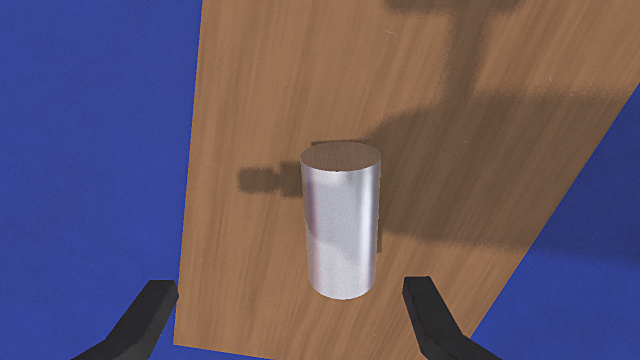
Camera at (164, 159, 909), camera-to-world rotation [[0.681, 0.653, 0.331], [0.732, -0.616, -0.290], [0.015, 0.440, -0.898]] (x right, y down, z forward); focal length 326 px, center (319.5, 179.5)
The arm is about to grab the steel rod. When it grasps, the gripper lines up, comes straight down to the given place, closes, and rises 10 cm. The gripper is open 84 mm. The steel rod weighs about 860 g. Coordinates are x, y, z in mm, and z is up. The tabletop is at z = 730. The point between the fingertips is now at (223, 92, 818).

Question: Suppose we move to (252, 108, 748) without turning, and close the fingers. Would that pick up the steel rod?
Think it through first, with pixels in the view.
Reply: Open fingertips: (281, 212) and (425, 211)
Their height above the table: 18 mm
Way in: clear.
The fingers overlap it by 24 mm from their tips.
Width at the pads: 41 mm
Once gripped, the pads press on it head-on.
Weight: about 860 g
Center of mass: (341, 219), 3 mm horizontally from the middle of where it's gripped
The pads can hold that.
Answer: Yes

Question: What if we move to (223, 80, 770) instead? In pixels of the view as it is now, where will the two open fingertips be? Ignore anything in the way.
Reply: (199, 231) and (362, 229)

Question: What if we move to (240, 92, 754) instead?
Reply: (245, 222) and (394, 220)

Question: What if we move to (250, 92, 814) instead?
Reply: (236, 317) and (440, 314)

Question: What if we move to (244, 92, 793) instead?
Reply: (235, 273) and (416, 271)

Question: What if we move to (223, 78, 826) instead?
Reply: (145, 325) and (377, 321)

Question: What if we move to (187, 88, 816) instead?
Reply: (84, 235) and (329, 232)
